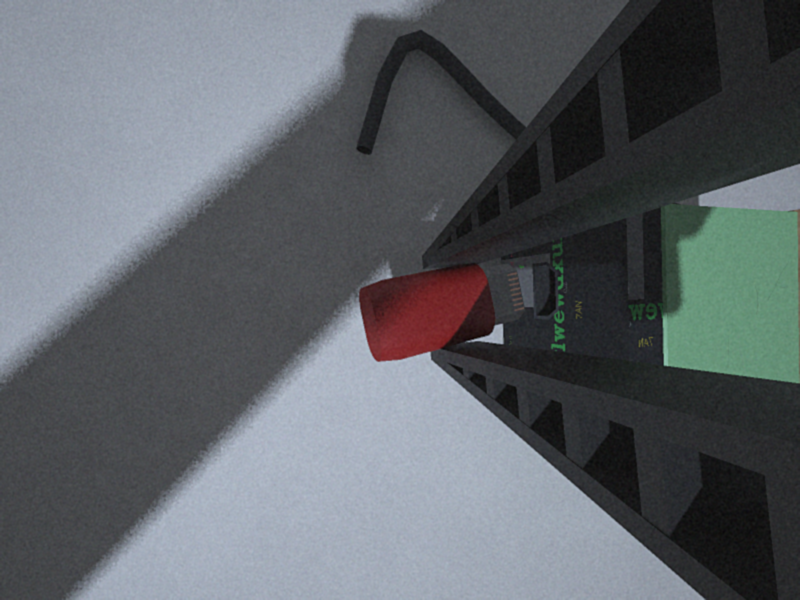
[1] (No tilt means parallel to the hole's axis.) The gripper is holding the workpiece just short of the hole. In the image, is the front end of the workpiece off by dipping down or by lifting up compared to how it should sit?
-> up
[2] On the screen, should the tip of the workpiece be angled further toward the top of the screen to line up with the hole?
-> No
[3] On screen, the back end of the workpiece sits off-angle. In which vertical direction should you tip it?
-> Up
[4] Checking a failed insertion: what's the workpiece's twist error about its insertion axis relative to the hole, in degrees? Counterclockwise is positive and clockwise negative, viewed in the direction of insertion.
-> 4°
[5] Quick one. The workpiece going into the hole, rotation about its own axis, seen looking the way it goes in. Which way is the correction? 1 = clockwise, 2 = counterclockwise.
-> 1
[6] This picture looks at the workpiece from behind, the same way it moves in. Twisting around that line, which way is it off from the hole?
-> Counterclockwise.
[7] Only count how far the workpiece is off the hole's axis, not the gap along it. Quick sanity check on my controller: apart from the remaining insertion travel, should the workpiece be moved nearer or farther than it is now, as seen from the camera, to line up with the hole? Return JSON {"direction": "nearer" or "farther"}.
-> {"direction": "farther"}
